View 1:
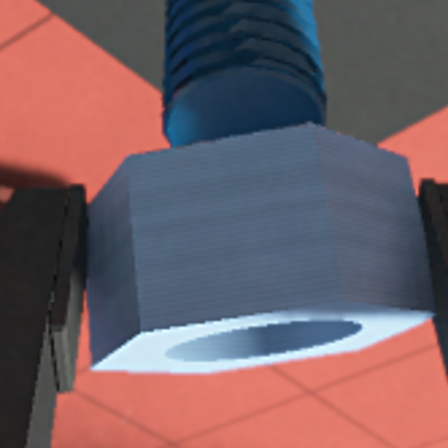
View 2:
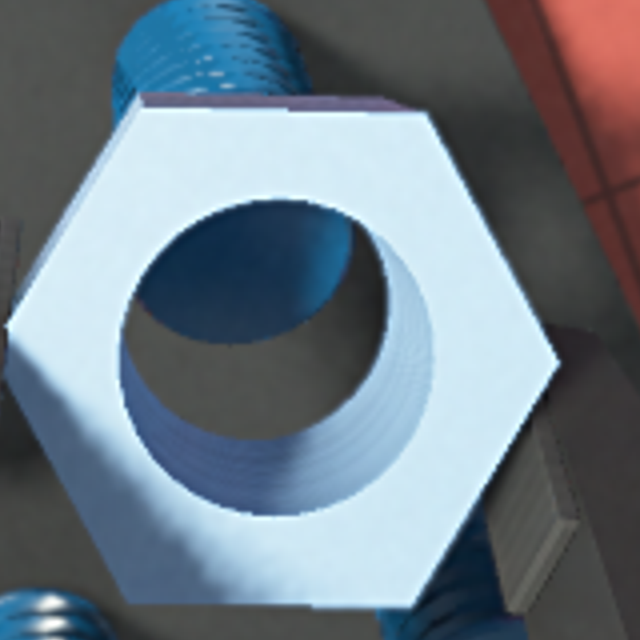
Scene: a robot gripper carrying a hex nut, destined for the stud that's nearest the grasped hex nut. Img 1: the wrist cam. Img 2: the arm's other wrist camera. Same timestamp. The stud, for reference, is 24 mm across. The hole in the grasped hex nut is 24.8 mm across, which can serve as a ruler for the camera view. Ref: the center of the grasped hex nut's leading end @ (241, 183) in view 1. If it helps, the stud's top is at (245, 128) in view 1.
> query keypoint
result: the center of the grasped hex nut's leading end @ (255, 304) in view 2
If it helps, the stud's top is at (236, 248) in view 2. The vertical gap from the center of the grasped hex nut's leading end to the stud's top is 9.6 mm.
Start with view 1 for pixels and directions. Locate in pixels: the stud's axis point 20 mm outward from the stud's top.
(251, 249)
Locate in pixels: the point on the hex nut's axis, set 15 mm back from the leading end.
(257, 297)
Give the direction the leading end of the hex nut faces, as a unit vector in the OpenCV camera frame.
[-0.12, -0.88, 0.46]
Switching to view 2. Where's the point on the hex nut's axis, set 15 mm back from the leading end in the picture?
(270, 341)
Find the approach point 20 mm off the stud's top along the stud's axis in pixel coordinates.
(257, 370)
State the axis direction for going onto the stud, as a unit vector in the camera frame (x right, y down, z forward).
[-0.07, -0.36, 0.93]
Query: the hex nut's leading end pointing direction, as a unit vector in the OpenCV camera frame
[-0.05, 0.00, 1.00]
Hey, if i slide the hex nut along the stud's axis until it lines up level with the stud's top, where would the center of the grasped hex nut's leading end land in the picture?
(245, 250)
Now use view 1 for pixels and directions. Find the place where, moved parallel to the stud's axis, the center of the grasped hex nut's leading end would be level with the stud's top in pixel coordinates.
(239, 128)
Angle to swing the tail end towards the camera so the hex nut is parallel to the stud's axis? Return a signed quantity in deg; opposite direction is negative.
21
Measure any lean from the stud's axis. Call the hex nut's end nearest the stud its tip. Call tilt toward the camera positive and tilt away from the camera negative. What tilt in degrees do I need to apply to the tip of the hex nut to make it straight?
-21°
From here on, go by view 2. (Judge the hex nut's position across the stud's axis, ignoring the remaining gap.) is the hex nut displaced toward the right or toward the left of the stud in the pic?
toward the right
